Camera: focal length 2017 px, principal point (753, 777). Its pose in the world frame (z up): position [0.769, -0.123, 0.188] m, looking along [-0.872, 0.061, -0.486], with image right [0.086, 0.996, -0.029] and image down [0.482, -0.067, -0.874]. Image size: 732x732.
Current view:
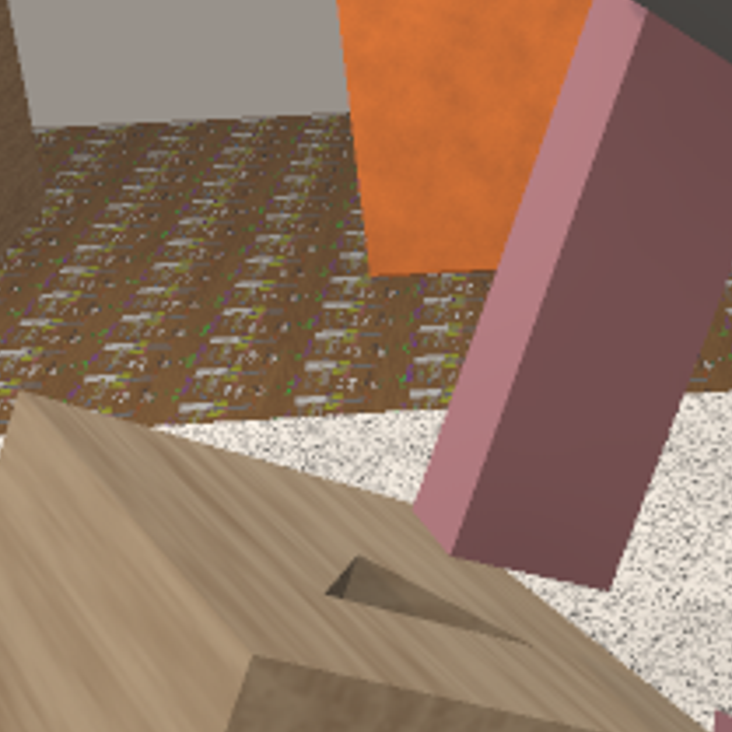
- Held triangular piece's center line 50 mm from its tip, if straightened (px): (679, 49)
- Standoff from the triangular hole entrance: 7 mm

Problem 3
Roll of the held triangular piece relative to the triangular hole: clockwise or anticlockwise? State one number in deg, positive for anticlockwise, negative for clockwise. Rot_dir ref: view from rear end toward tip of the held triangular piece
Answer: 16

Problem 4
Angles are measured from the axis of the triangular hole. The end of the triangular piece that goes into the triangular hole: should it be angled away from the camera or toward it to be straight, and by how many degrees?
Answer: Away from the camera, 2°

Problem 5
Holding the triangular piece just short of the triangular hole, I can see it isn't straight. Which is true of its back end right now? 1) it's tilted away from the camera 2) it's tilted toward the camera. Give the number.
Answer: 1
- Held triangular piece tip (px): (491, 552)

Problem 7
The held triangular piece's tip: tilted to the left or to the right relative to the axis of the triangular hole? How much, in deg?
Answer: 0°

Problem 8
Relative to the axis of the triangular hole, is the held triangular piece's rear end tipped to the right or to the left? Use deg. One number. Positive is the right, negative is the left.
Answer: 0
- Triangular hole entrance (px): (407, 598)
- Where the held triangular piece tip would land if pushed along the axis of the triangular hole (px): (466, 617)
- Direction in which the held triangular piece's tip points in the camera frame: [-0.37, 0.91, 0.19]

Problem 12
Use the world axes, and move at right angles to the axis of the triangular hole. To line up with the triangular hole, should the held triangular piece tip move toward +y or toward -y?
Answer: -y

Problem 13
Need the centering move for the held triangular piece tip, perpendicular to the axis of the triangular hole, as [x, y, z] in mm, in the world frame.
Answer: [0.9, -5.5, 2.8]

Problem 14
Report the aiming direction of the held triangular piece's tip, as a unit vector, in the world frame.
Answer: [0.24, -0.41, -0.88]

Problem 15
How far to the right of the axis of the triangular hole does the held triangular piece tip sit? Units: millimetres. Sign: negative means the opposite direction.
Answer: 6
